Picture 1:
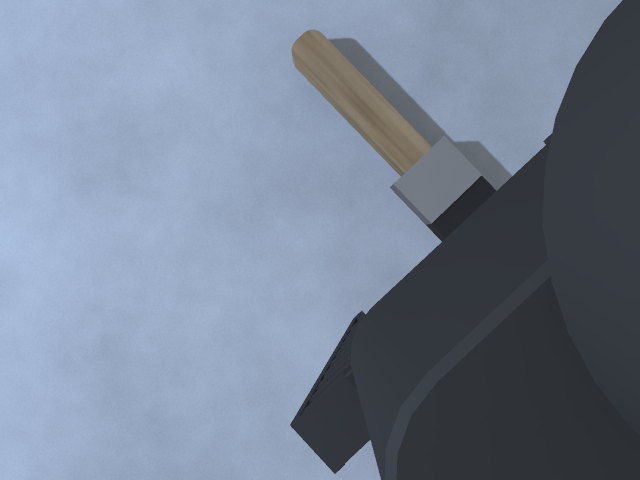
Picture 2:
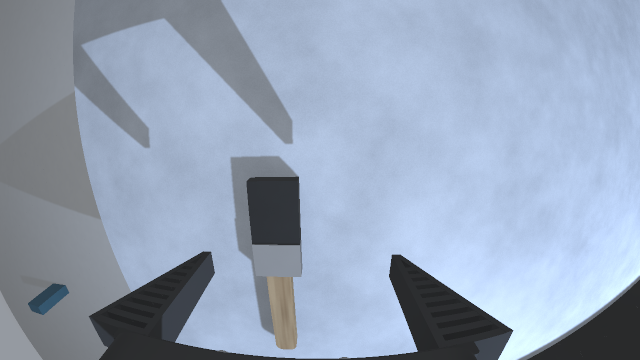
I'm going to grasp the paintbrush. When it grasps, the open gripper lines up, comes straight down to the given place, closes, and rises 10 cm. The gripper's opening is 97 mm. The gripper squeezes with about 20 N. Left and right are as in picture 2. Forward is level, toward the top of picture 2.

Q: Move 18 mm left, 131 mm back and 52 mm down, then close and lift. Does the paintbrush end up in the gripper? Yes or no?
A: No
